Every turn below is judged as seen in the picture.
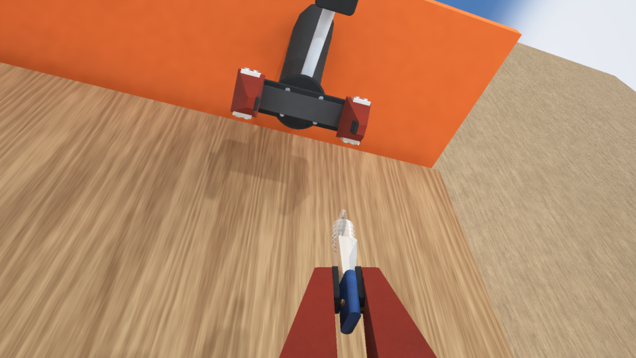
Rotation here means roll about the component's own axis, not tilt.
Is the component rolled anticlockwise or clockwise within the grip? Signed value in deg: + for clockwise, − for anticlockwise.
17
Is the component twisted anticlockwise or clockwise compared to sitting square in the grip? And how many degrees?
17 degrees clockwise
